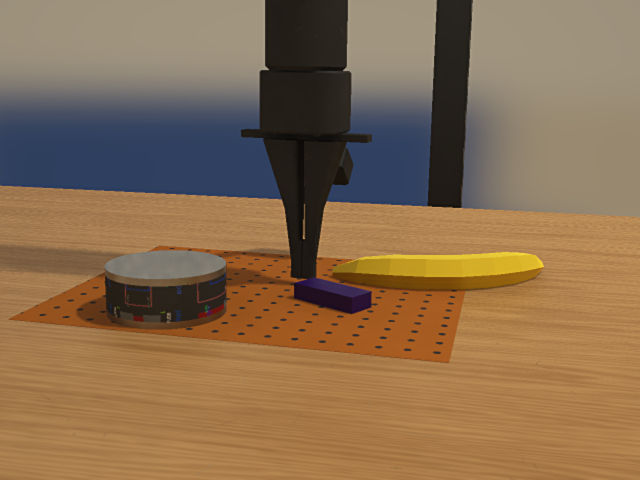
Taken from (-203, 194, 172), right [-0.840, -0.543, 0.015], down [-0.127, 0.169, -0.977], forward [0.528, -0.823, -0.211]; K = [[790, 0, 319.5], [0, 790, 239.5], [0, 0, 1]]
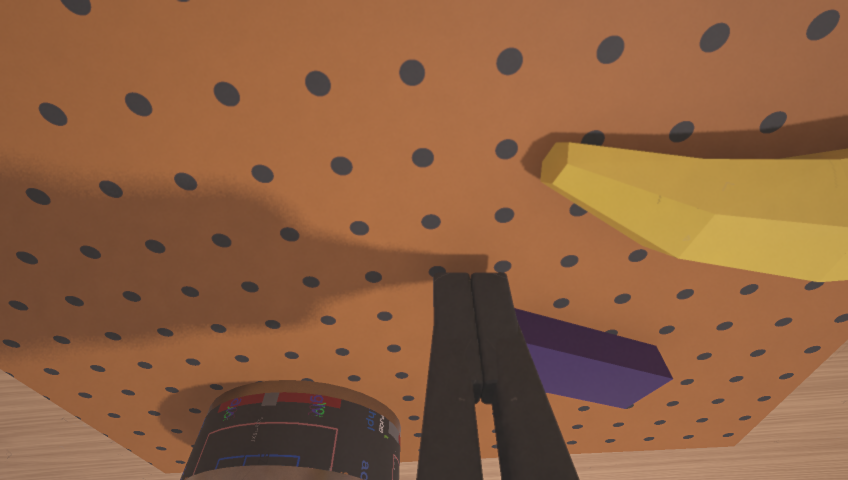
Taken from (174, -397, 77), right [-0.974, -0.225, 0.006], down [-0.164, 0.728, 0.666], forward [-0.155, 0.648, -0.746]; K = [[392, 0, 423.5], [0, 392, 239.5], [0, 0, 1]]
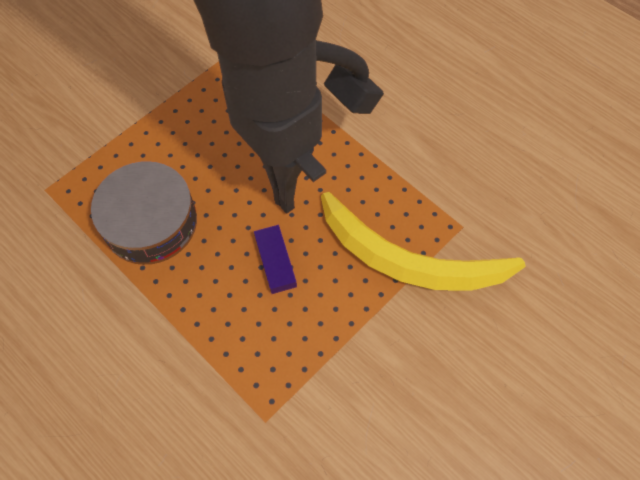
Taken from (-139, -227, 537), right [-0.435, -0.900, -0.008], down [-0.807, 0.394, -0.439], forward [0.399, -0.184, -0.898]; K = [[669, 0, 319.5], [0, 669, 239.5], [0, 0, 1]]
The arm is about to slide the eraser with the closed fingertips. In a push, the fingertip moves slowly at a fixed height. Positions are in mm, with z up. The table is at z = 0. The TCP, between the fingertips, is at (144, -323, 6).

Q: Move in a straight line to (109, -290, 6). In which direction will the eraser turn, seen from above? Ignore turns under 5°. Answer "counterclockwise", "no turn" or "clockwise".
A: counterclockwise

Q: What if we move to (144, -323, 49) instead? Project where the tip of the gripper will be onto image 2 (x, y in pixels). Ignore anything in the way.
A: (489, 455)

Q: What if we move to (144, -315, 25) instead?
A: (466, 362)

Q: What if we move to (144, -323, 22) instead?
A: (474, 333)
